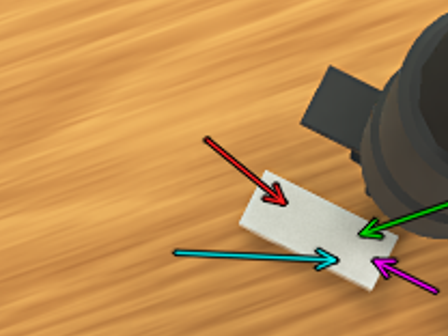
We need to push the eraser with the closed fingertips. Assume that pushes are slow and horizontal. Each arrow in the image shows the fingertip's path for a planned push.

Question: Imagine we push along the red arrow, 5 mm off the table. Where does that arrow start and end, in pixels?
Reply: From (206, 139) to (283, 202)

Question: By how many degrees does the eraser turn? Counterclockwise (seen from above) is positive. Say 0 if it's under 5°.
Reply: 0
